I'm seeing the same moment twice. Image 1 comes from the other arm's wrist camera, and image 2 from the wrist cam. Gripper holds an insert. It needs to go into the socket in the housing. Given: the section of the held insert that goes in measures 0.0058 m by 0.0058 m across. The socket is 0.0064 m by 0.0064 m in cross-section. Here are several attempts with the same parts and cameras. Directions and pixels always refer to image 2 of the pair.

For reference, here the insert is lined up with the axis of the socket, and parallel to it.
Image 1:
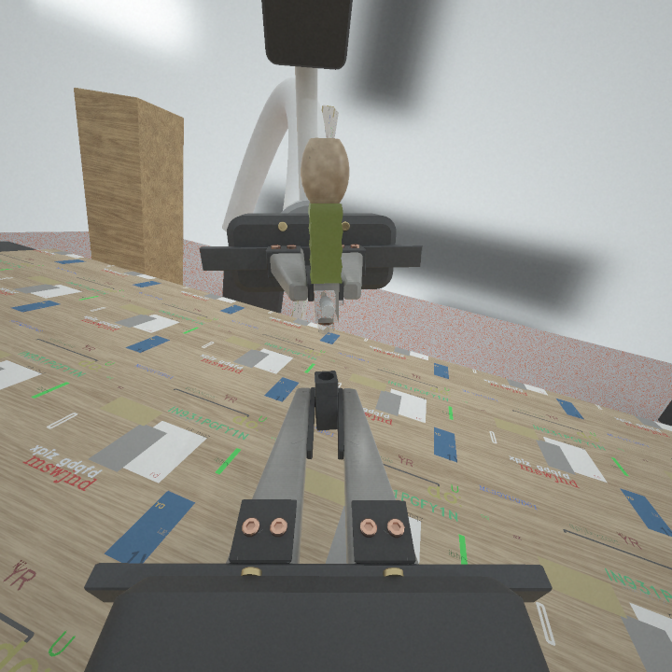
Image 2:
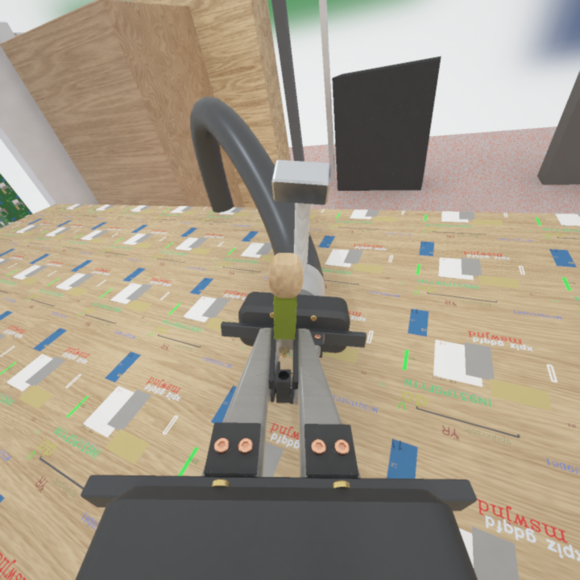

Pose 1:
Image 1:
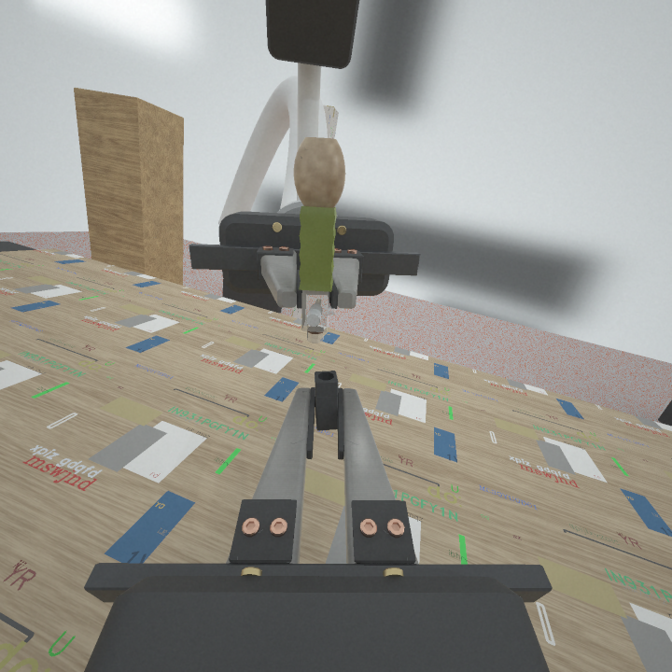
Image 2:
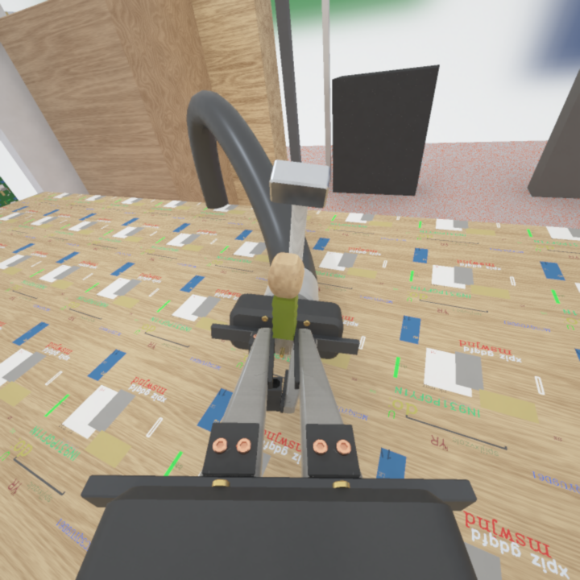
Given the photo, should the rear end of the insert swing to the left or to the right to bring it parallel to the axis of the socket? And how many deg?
Right, 3°
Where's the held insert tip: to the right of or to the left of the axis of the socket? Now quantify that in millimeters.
Right, 4.1 mm
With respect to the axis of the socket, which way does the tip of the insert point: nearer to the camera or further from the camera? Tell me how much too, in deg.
0°

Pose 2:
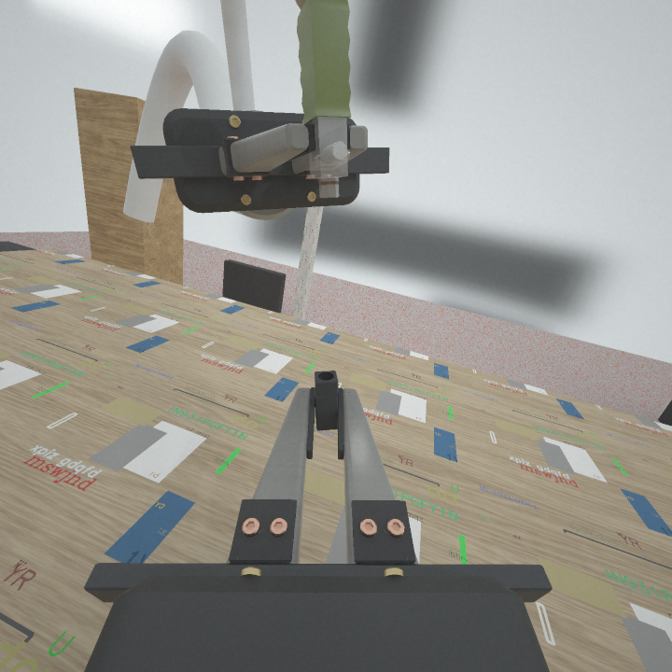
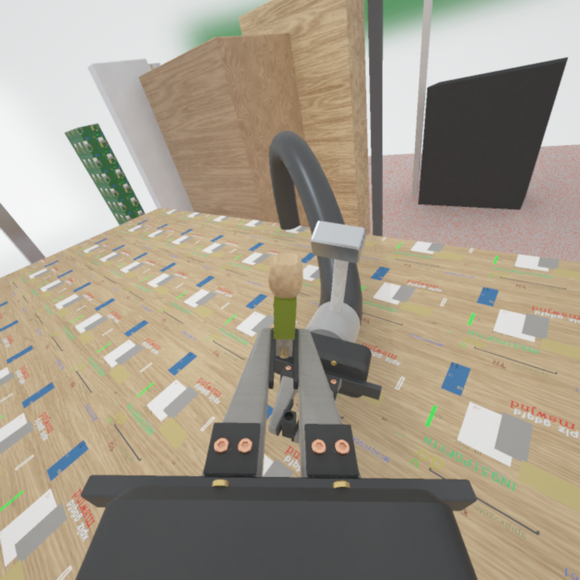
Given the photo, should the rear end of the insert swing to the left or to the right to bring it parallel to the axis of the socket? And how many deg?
Left, 2°
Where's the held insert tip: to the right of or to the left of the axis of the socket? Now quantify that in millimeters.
Left, 1.2 mm
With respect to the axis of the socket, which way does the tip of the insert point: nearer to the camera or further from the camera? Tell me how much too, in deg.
Further, 1°

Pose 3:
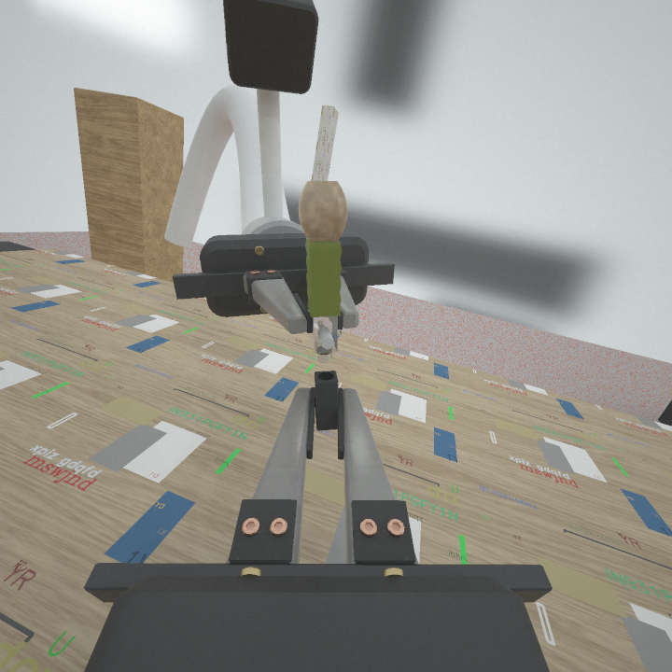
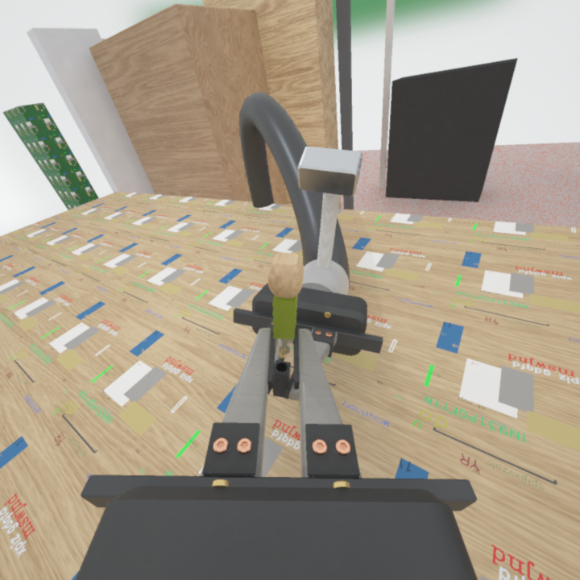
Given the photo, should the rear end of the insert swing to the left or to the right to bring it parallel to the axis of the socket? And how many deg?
0°
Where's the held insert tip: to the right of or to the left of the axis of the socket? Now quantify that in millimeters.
Right, 1.3 mm
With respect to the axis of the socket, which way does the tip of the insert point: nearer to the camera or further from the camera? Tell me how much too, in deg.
0°

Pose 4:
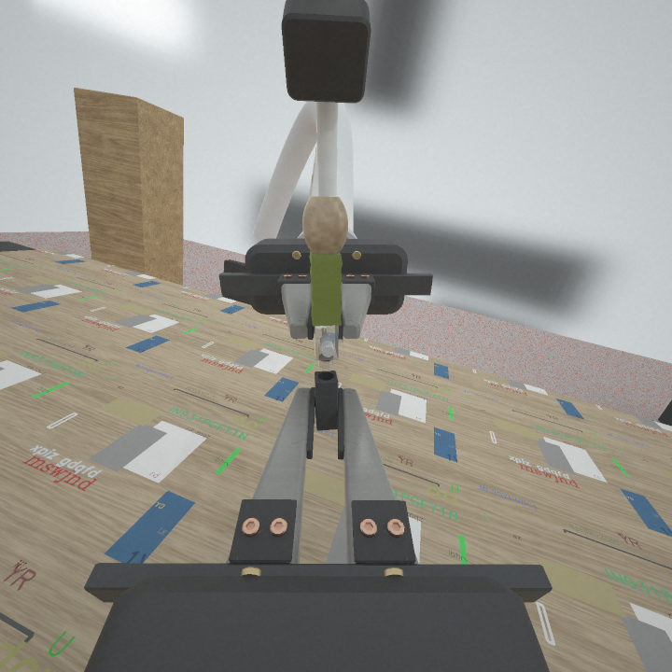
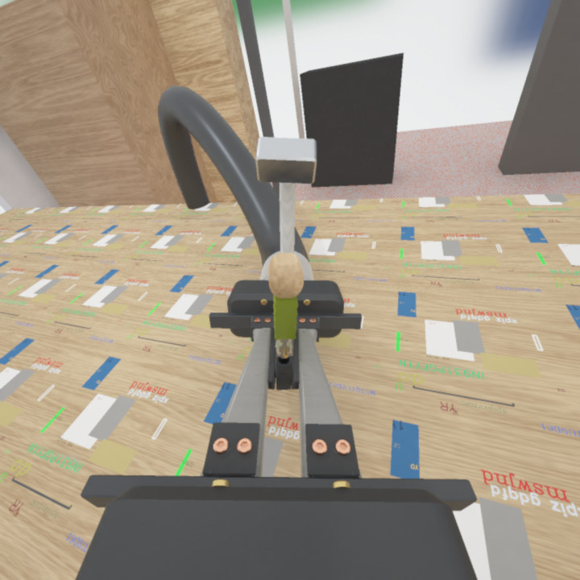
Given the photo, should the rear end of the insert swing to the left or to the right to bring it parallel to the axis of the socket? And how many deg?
0°
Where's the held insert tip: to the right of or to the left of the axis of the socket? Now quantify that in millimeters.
0.0 mm
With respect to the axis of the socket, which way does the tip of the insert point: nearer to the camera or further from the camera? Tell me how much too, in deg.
0°
